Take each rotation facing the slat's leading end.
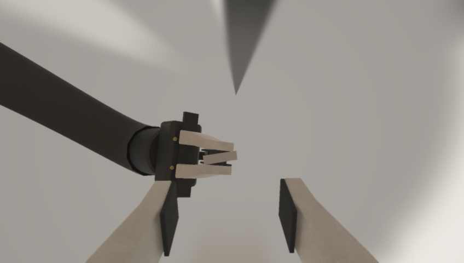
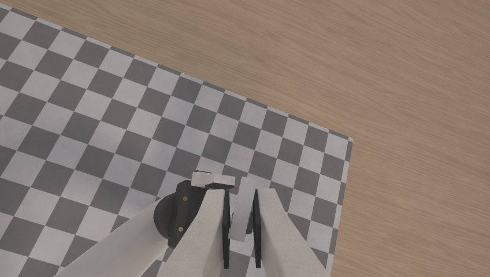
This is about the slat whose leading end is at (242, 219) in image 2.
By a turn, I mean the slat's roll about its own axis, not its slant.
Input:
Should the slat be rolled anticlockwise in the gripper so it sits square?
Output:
no
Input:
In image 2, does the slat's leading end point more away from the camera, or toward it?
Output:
away
